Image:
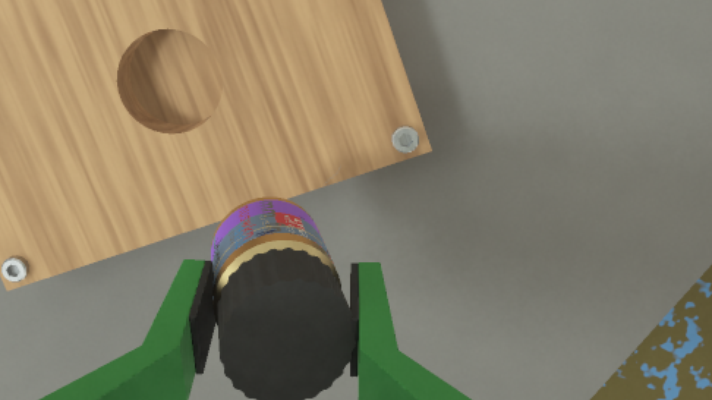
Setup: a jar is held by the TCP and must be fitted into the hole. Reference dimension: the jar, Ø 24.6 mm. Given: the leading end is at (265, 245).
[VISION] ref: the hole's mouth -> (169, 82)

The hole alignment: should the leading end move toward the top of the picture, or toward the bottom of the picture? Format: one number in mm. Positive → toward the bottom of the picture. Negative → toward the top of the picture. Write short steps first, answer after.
Leading end at (265, 245), hole at (169, 82)
Gap along the axis ≈ 22.4 mm
Pushed straight in, it lands at (276, 208)
Its miss has a component of 125.7 px toward the bottom of the picture
Scale that way ≈ 3.74 px/mm
Offset = 125.7 / 3.74 = 33.6 mm
Answer: -33.6
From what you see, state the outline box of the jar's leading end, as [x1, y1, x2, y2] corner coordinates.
[219, 202, 309, 286]
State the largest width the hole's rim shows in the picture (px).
108 px
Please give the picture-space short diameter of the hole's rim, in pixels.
102 px
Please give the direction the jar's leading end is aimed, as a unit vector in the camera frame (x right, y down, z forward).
[-0.21, -0.18, 0.96]
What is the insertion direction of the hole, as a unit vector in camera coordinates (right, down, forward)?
[0.03, -0.17, 0.99]
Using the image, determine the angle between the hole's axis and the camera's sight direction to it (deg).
19°
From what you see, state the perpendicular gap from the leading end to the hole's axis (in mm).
43.0 mm
